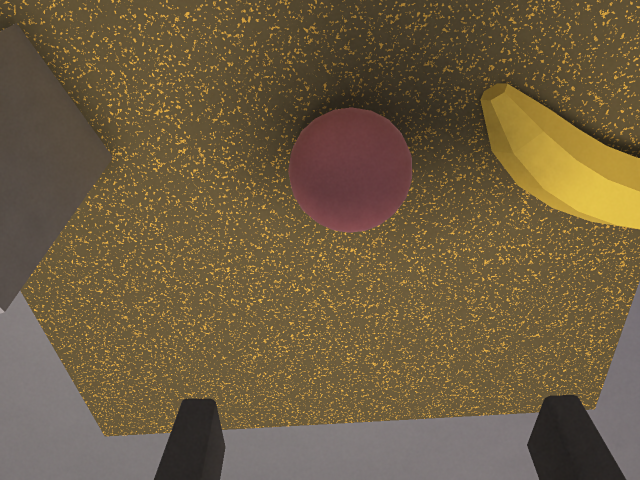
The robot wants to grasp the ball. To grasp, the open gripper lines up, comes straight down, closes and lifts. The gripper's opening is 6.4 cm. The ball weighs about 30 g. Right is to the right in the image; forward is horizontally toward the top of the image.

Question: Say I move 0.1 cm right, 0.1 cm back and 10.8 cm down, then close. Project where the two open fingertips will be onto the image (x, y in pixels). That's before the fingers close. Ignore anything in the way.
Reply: (268, 174) and (440, 171)

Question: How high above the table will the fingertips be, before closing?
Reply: 2.3 cm

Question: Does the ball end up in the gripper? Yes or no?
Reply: Yes

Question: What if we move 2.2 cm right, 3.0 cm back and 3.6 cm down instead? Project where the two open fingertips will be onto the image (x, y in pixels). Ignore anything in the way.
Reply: (326, 379) and (544, 377)

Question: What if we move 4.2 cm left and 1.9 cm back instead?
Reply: (46, 475) and (329, 473)

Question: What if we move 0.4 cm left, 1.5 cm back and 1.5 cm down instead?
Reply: (221, 408) and (483, 406)

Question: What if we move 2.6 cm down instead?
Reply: (237, 332) and (499, 330)

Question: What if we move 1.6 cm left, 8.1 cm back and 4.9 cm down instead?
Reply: (224, 441) and (396, 440)

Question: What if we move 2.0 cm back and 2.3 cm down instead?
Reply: (243, 395) and (487, 393)

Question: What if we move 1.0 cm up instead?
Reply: (212, 473) and (553, 471)
